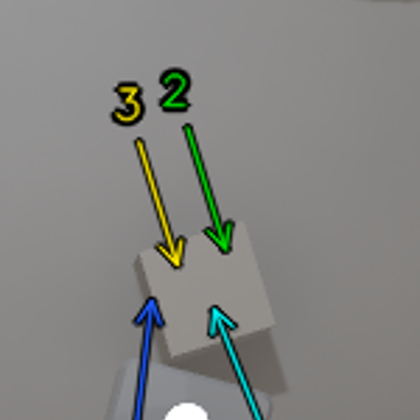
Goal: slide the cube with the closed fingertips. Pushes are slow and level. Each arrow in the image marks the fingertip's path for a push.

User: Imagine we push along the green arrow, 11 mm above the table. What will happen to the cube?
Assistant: It slides, and turns clockwise by about 30° (seen from above).
